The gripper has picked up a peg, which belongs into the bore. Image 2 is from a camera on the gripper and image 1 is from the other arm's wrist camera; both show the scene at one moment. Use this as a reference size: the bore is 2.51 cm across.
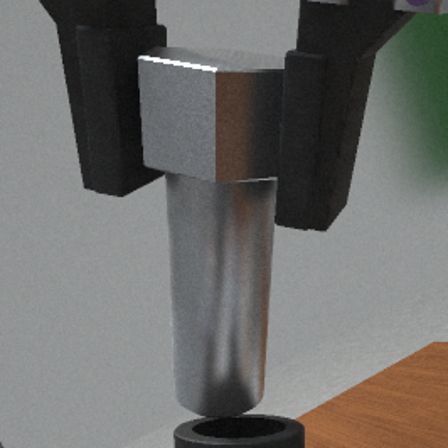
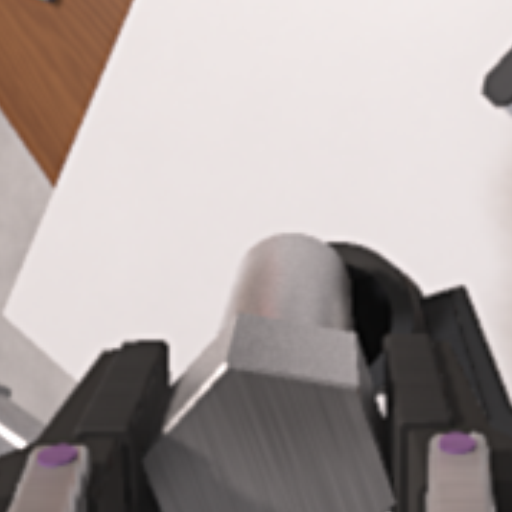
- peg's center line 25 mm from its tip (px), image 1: (220,316)
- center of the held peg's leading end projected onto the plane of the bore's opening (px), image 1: (219,420)
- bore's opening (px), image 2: (335,320)
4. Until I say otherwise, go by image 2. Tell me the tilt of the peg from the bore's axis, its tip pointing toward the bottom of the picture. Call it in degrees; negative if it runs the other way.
-23
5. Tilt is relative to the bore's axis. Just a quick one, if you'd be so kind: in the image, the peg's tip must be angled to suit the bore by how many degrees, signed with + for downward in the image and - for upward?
+23°
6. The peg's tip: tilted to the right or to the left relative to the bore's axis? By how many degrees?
left, 11°
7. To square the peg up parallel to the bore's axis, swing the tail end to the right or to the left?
left
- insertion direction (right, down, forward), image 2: [0.14, 0.21, 0.97]
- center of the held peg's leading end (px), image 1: (219,395)
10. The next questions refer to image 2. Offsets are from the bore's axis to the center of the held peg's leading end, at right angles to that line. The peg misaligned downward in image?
No
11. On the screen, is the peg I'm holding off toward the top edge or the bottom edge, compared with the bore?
top
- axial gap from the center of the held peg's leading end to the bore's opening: 6.9 mm
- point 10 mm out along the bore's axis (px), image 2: (326,317)
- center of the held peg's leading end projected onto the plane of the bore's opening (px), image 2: (299,288)
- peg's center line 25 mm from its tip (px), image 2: (287,327)
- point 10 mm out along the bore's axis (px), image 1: (238,390)
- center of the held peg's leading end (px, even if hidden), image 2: (291,285)
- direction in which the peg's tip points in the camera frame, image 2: [-0.06, -0.19, 0.98]
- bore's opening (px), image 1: (239,426)
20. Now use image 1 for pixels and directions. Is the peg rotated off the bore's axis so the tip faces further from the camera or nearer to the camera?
further
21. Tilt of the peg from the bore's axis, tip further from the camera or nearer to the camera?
further
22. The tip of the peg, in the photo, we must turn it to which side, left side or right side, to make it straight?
right
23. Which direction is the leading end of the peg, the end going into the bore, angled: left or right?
left
